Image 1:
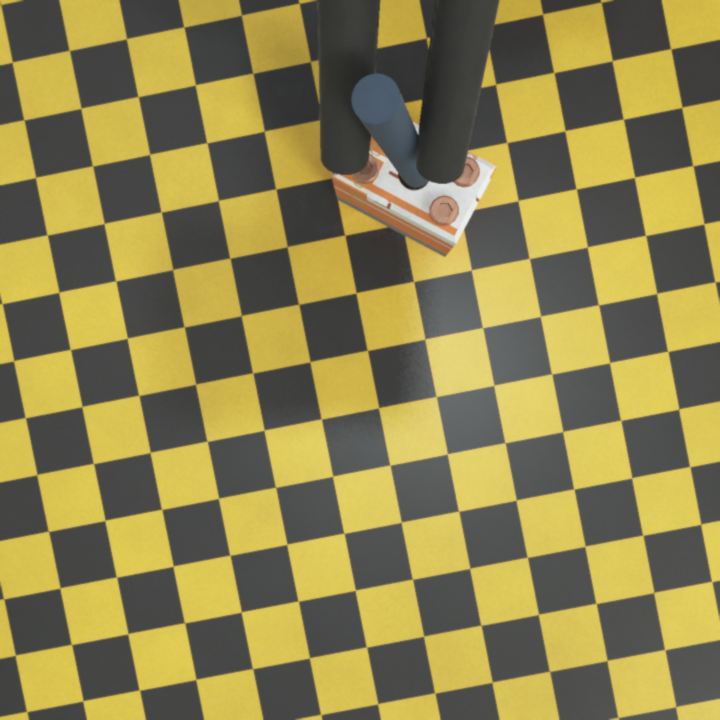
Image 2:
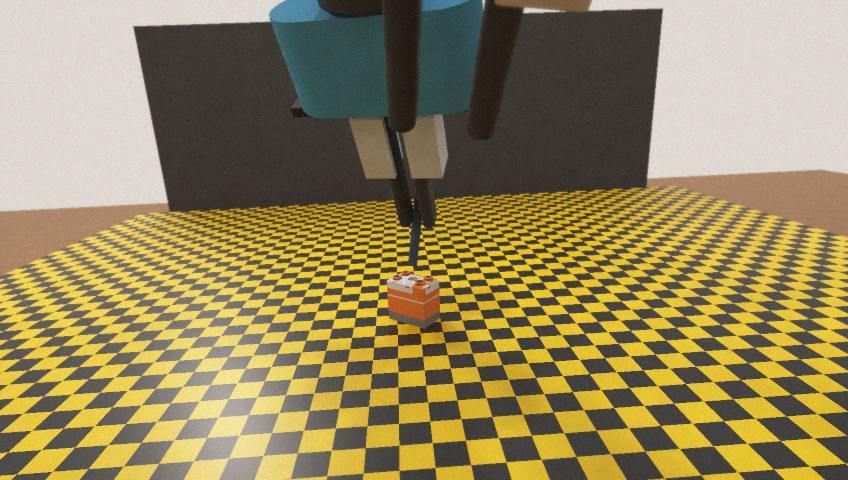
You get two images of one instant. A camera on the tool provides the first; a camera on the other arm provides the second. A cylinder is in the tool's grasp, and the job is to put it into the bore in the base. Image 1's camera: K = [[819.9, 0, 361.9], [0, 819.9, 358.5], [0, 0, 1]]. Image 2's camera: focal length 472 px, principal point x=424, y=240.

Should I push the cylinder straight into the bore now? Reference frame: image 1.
Not yet. Swing the cylinder's top 8° right and 3° toward the top of the picture, pivoting on its tip. Move the cylinder 1 mm toward the top of the picture. Then push it straight in.

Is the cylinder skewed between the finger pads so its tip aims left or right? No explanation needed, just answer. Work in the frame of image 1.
Right
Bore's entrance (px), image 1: x=414, y=174
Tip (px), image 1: x=416, y=171
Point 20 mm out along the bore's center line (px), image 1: x=419, y=151
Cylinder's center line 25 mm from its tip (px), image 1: x=403, y=148
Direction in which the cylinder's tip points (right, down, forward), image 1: [0.15, -0.07, 0.99]
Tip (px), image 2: x=412, y=264
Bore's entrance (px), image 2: x=412, y=278
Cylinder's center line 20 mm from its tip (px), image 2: x=415, y=235
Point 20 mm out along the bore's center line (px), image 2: x=411, y=250
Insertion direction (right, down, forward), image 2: [0.04, 0.96, 0.28]
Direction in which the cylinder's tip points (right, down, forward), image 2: [-0.10, 0.96, 0.25]
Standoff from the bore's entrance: 10 mm
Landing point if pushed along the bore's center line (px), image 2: x=413, y=278
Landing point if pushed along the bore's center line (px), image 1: x=414, y=181
